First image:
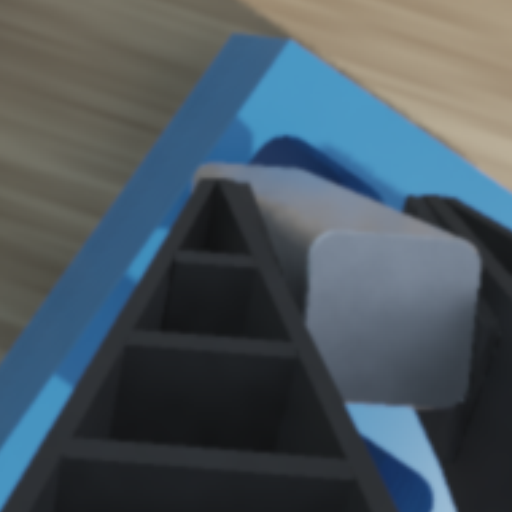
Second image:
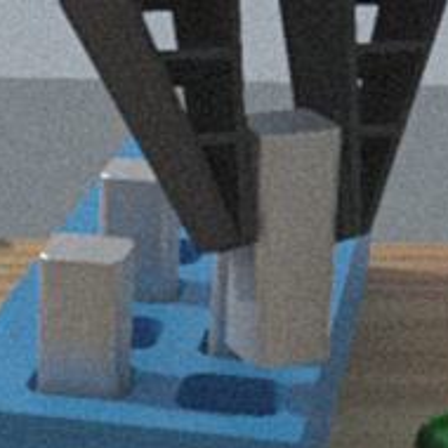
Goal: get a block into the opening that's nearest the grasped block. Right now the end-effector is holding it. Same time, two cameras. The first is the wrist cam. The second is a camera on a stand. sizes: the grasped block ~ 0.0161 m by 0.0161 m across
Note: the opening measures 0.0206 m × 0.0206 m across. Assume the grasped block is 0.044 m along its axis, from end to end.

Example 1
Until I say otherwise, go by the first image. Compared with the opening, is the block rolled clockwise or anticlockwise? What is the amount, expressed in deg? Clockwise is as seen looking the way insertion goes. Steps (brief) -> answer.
Across its tip, its midline runs from (244, 286) to (254, 165)
Matched to the opening, that would run from (214, 276) to (284, 176)
So it's rolled about 30° anticlockwise
So: 30 degrees anticlockwise
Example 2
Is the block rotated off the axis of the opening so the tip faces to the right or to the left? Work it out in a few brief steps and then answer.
Tip at (249, 226)
30 mm back along its center line: (334, 283)
If it were straight, that would be at (322, 284)
The difference has a component of 12.3 px to the right
At about 9.61 px/mm, that's 12.3 / 9.61 = 1.3 mm
Its rear end leans asin(1.3 / 30) = 2° that way, so its tip points to the left
So: left
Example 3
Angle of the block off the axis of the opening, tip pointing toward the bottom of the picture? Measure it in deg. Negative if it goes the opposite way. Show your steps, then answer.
Tip at (249, 226)
30 mm back along its center line: (334, 283)
If it were straight, that would be at (322, 284)
The difference has a component of 0.8 px toward the top of the picture
At about 9.46 px/mm, that's 0.8 / 9.46 = 0.1 mm
Its rear end leans asin(0.1 / 30) = 0° that way
So: 0
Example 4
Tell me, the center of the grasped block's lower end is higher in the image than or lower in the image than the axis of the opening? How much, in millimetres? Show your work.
Tip at (249, 226), opening at (295, 224)
Gap along the axis ≈ 8.3 mm
Pushed straight in, it lands at (234, 214)
Its miss has a component of 9.8 px toward the top of the picture
Scale that way ≈ 7.15 px/mm
Offset = 9.8 / 7.15 = 1.4 mm
So: 1.4 mm higher
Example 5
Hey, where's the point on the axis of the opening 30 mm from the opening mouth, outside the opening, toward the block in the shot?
(374, 277)
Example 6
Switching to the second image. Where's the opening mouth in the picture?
(231, 394)
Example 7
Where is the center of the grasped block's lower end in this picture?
(277, 350)
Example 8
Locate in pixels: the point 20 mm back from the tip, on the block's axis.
(281, 250)
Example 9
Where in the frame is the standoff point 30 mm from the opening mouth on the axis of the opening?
(241, 242)
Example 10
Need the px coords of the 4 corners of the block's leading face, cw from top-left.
(222, 341), (298, 331), (332, 360), (254, 371)
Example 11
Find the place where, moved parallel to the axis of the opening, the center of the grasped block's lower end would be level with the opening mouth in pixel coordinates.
(273, 391)
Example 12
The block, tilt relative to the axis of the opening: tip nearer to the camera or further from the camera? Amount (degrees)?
1 degree further
